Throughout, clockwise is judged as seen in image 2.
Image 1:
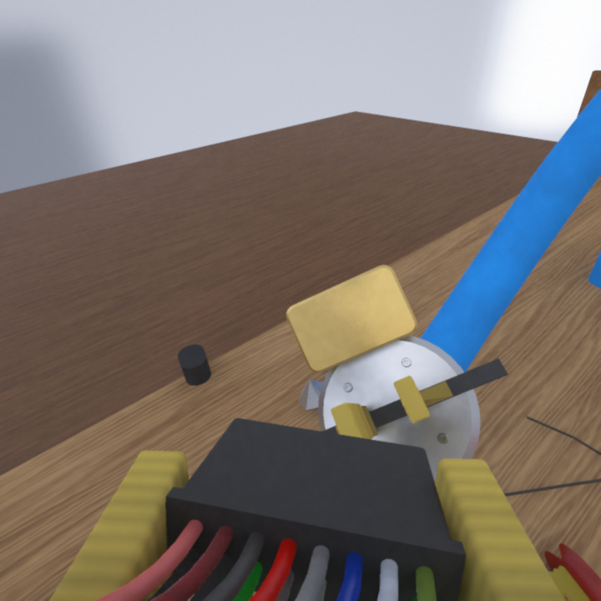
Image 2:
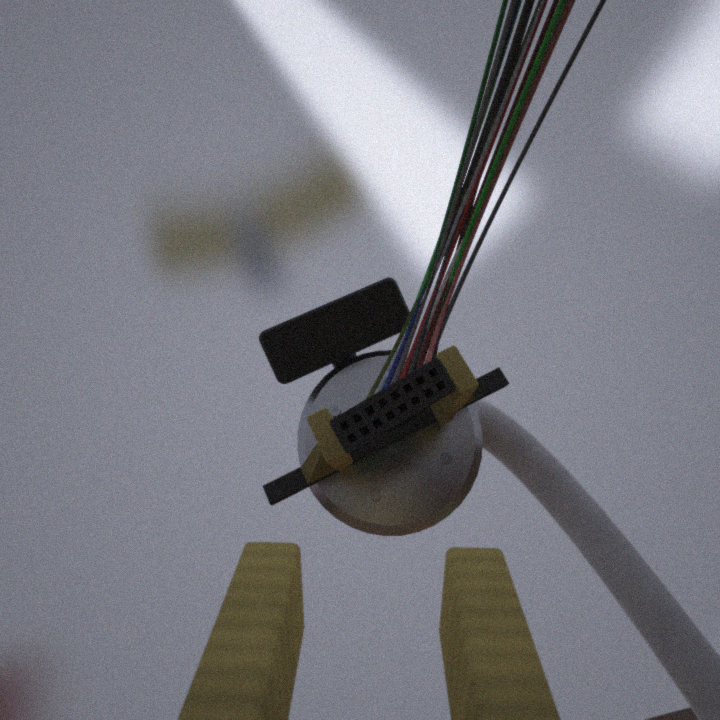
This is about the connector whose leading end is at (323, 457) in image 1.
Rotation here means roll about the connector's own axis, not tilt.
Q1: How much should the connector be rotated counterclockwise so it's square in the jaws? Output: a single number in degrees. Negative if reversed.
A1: -4

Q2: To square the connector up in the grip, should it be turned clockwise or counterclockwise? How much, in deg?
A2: Clockwise, 4°
